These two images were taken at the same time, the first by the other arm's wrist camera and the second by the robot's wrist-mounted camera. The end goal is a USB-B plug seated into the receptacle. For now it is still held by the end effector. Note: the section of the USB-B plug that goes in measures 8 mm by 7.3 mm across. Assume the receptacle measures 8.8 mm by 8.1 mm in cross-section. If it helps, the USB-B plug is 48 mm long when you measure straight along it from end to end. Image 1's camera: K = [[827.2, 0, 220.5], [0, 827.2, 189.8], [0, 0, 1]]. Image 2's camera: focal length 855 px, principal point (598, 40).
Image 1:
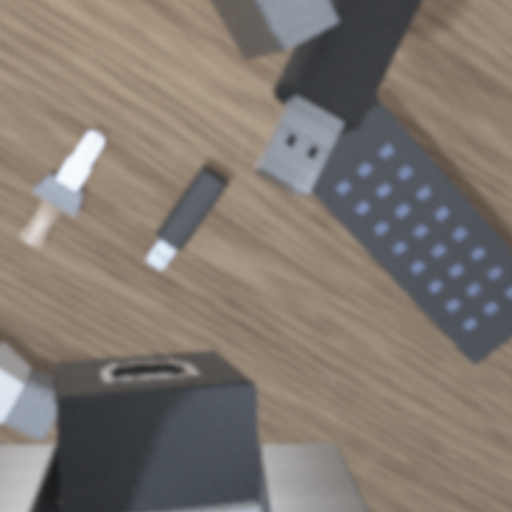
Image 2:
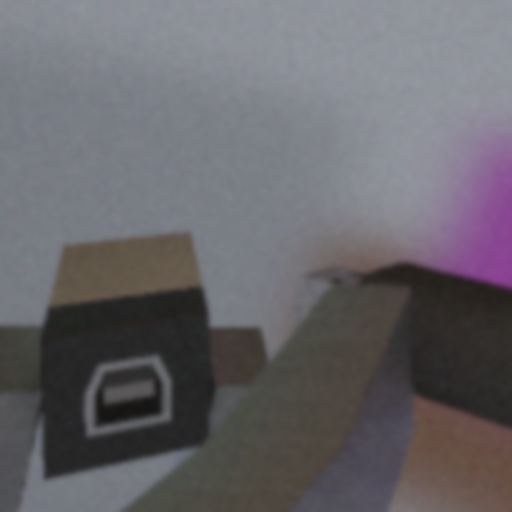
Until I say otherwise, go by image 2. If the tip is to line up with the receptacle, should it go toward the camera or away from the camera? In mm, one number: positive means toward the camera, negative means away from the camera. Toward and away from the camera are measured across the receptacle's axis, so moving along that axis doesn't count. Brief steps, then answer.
Image 2: tip at (316, 297), receptacle at (129, 394)
Image 1: tip at (277, 183), receptacle at (147, 370)
Let g be the gap along the axis, d the offset away from image 2's camera, and s the offset to the right in image 2
s ≈ 25.2 mm
In image 2 it looks -8.1 mm out along the axis: 0.4 g + 0.9 d - 0.19 s = -8.1
In image 1 it looks 25.6 mm out along the axis: 0.98 g - 0.18 d + 0.06 s = 25.6
Solving: g = 22.1 mm, d = -13.5 mm
So: -13.5

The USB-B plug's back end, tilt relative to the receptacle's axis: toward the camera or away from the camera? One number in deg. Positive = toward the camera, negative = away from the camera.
-6

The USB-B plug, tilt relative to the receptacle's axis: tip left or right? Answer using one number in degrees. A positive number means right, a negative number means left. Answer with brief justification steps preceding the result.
Tip at (316, 297)
30 mm back along its center line: (495, 349)
If it were straight, that would be at (372, 393)
The difference has a component of 138.9 px right
At about 9.5 px/mm, that's 138.9 / 9.5 = 14.6 mm
Its back end leans asin(14.6 / 30) = 29° that way, so its tip points left
So: -29

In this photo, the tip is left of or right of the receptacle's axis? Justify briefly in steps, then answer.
Tip at (316, 297), receptacle at (129, 394)
Gap along the axis ≈ 22.0 mm
Pushed straight in, it lands at (290, 250)
Its miss has a component of 190.1 px right
Scale that way ≈ 7.55 px/mm
Offset = 190.1 / 7.55 = 25.2 mm
So: right
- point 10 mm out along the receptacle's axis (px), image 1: (144, 285)
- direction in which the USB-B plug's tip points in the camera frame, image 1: [-0.45, 0.88, -0.13]
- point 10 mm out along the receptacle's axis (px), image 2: (128, 426)
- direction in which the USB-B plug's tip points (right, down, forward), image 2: [-0.85, -0.04, 0.52]
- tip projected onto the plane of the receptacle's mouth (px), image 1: (282, 334)

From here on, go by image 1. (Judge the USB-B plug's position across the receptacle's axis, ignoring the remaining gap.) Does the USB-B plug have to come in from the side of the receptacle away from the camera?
Yes

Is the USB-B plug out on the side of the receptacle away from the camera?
Yes
